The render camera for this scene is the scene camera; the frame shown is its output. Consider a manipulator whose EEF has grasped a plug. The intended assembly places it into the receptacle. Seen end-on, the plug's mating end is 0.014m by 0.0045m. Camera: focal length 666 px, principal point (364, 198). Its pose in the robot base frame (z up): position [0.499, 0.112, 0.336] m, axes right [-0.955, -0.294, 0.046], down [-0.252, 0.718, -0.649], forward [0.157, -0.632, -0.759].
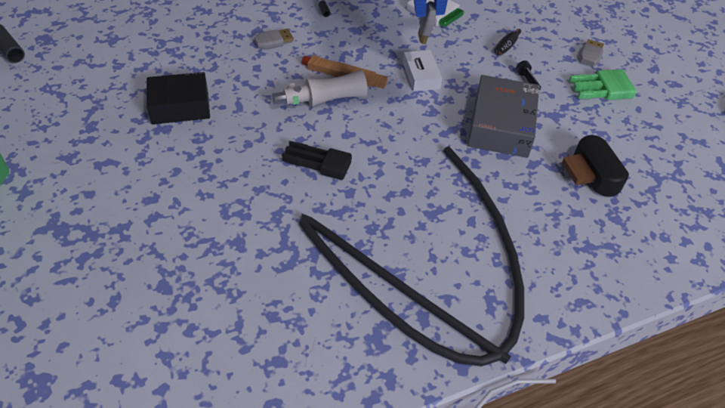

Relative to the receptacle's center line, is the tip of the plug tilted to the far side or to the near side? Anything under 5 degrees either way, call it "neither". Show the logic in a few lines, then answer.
If it were straight, the plug would be seen about 55° from end-on
It's seen about 52° from end-on
Its tail end leans 55 - 52 = 3° to the near side, so its tip points to the far side
Answer: neither

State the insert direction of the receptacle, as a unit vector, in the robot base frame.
[0.00, 0.00, -1.00]

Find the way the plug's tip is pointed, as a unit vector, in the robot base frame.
[0.16, -0.03, -0.99]

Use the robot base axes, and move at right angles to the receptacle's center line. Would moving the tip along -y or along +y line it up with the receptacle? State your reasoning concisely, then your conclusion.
Move right ≈ 0.7 mm, along [-0.99, -0.16, 0.00]
Move to the far side ≈ 3.5 mm, along [0.16, -0.99, 0.00]
y: 0.7 × -0.16 + 3.5 × -0.99 = -3.6 mm
Answer: -y

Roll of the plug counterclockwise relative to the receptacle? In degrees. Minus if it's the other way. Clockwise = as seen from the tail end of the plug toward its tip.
-5

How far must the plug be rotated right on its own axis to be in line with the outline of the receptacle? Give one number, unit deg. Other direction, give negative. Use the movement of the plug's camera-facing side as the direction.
5

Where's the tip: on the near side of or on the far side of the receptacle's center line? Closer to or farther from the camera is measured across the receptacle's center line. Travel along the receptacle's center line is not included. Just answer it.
Near side

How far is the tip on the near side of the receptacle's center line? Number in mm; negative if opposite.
3.5

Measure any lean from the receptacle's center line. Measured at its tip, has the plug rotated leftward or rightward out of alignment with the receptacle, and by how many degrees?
Leftward, 9°

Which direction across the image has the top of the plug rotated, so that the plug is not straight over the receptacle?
Right
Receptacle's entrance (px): (418, 63)
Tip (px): (421, 38)
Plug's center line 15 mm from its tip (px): (426, 22)
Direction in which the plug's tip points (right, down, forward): [-0.19, 0.58, 0.79]
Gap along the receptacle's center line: 26.6 mm
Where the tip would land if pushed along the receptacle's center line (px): (417, 66)
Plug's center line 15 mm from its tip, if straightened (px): (423, 21)
